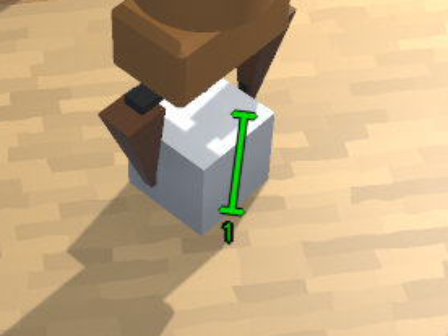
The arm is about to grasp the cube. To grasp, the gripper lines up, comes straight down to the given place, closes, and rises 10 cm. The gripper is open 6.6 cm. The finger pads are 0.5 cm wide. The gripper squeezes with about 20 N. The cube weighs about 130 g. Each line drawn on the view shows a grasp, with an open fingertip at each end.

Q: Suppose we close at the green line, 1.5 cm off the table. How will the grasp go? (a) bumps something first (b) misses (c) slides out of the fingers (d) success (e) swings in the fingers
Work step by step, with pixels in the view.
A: Open fingertips: [231, 211] and [244, 115]
Way in: clear.
The fingers overlap it by 3.7 cm from their tips.
They meet a corner or a slope.
That's too steep for friction to hold.
Answer: c
